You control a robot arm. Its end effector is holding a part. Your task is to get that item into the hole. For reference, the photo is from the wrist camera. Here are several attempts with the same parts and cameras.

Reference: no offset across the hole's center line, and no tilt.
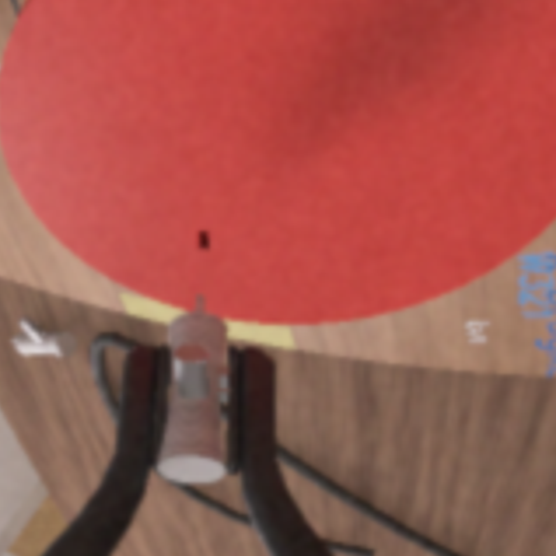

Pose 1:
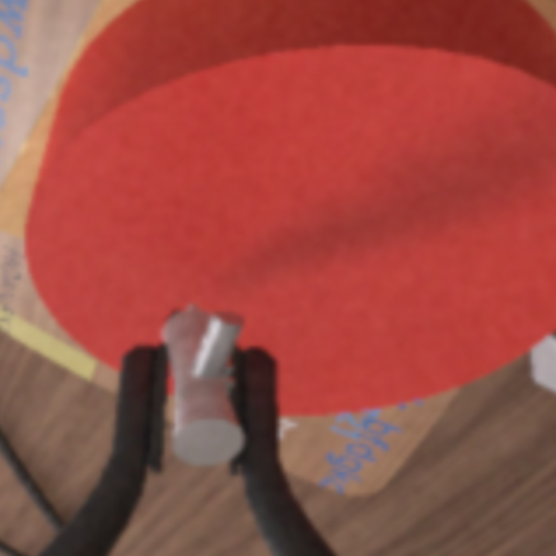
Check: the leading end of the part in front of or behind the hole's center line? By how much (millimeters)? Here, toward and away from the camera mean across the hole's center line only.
in front, 7 mm
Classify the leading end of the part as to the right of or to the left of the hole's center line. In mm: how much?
right, 2 mm
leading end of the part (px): (189, 313)
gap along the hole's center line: 4 mm

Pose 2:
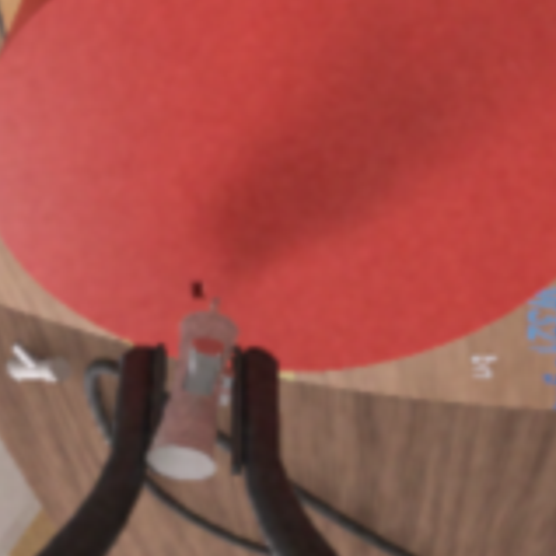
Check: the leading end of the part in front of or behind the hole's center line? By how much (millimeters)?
behind, 1 mm
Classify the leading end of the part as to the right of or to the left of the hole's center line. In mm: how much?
right, 3 mm
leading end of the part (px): (214, 304)
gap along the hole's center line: 2 mm

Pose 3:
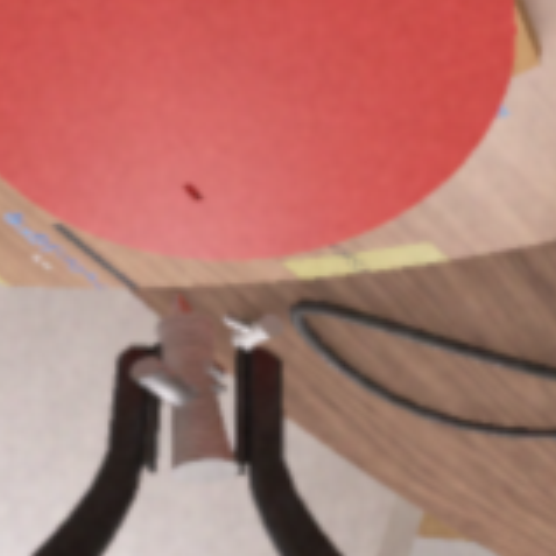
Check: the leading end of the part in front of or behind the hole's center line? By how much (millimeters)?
in front, 3 mm
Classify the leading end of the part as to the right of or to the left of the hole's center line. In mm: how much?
left, 1 mm
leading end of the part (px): (180, 299)
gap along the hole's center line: 26 mm

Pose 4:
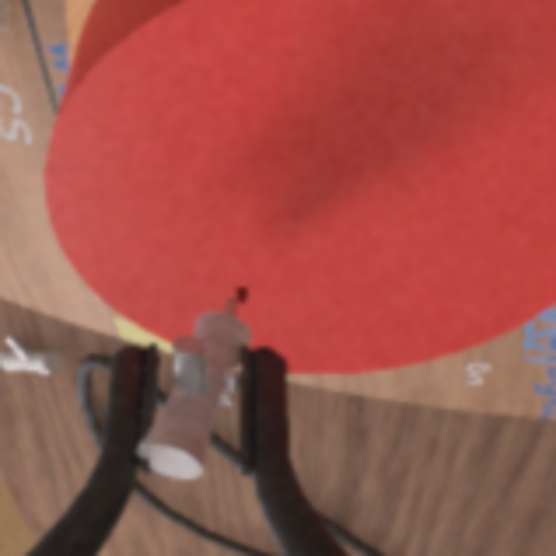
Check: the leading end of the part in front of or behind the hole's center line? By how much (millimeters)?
in front, 6 mm
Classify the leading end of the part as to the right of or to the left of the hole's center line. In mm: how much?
left, 1 mm
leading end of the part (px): (233, 305)
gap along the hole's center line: 6 mm

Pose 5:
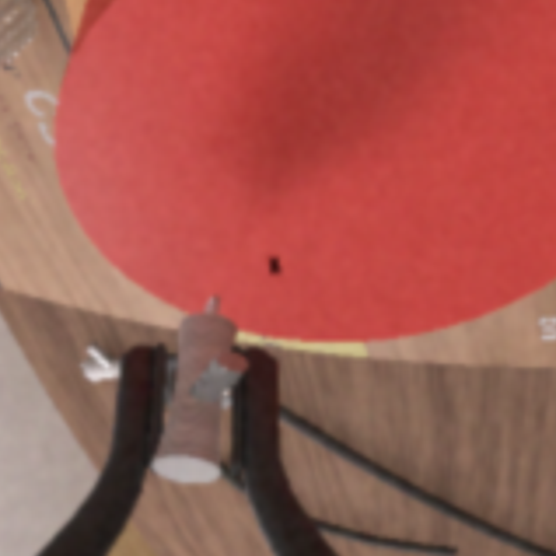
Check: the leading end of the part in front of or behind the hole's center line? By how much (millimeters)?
in front, 1 mm
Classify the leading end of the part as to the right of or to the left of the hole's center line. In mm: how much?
left, 10 mm
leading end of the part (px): (213, 301)
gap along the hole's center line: 8 mm

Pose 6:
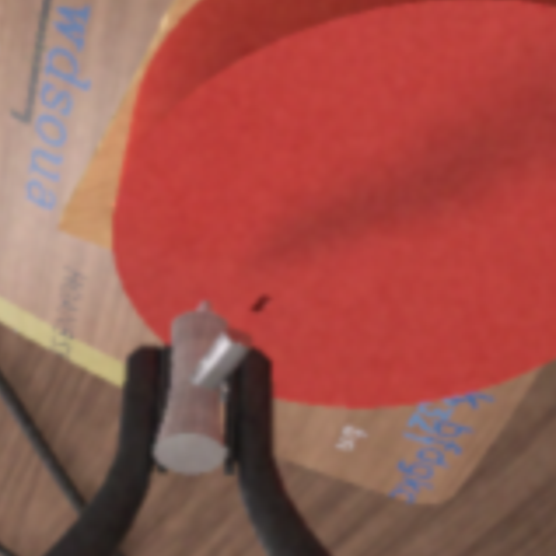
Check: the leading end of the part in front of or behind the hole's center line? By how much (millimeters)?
in front, 5 mm
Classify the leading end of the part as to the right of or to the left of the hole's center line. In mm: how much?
left, 9 mm
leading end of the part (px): (202, 308)
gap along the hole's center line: 5 mm

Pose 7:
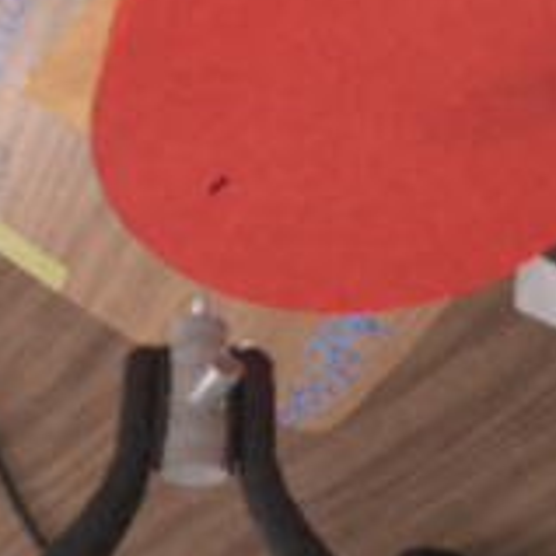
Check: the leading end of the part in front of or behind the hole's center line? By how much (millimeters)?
behind, 4 mm
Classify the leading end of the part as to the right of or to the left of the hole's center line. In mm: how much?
left, 2 mm
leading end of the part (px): (200, 299)
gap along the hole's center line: 22 mm
